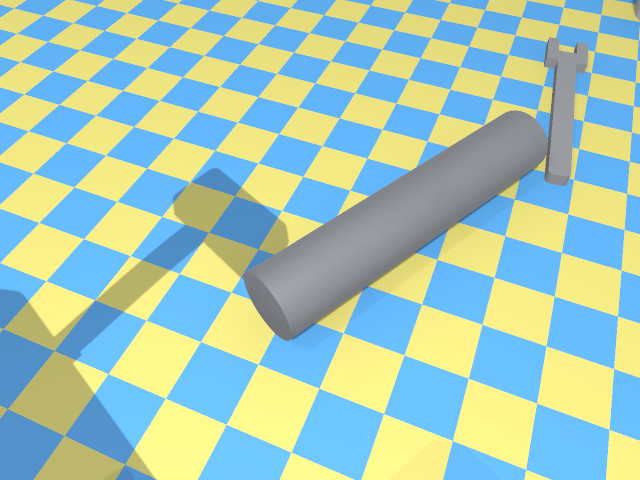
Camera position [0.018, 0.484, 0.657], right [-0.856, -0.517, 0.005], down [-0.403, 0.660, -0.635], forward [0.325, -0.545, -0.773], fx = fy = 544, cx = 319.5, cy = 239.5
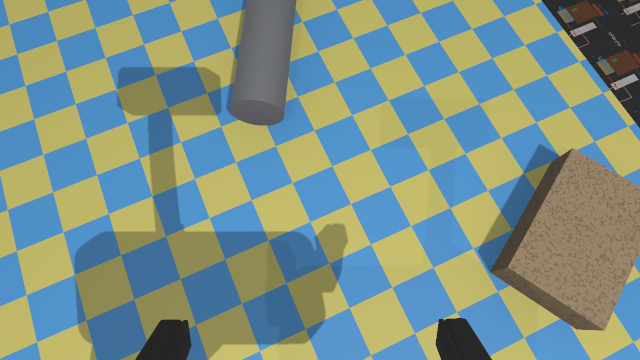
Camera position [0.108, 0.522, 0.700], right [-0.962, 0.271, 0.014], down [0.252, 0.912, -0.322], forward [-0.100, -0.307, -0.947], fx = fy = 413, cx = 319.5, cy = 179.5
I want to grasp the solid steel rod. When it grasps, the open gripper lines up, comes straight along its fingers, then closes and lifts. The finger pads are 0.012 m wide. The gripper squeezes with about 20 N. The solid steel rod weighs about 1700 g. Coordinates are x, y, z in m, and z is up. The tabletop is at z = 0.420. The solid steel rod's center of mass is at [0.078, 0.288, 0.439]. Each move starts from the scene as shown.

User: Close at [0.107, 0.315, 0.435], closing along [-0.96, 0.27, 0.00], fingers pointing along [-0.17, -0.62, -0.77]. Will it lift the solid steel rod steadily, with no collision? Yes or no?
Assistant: No

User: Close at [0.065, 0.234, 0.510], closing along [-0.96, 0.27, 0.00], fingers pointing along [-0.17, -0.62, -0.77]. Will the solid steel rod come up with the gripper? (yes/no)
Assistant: no
